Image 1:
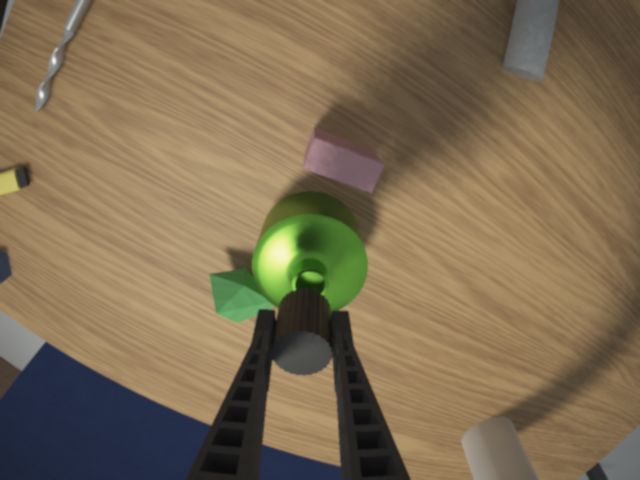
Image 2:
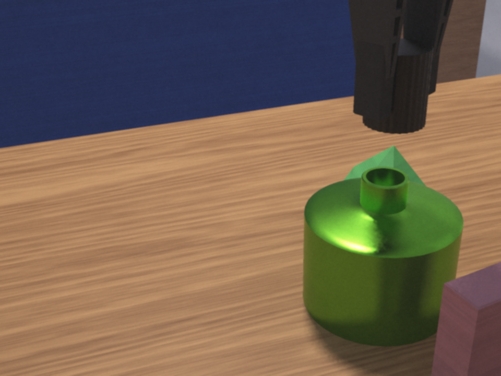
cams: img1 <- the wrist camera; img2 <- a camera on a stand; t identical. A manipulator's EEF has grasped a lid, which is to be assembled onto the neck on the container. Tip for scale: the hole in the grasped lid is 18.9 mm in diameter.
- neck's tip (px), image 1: (309, 285)
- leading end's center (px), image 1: (304, 310)
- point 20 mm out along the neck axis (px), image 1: (309, 308)
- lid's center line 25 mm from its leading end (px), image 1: (301, 347)
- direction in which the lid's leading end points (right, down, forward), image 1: [0.01, -0.42, 0.91]
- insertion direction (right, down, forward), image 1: [-0.02, -0.40, 0.92]
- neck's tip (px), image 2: (385, 176)
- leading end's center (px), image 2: (393, 122)
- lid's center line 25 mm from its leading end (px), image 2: (398, 57)
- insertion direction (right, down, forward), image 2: [0.02, 0.88, 0.48]
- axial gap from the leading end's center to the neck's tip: 22.4 mm
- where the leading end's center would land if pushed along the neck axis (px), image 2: (389, 175)
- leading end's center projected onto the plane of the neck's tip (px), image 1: (305, 284)

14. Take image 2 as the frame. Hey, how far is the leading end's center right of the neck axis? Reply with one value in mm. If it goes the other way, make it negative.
1.4

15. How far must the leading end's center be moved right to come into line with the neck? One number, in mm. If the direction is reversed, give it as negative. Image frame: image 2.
-1.4

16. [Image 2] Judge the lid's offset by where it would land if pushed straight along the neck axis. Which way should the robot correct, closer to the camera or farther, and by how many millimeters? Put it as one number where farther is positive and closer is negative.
-1.7 mm

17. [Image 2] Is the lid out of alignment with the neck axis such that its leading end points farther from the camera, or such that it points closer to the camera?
closer
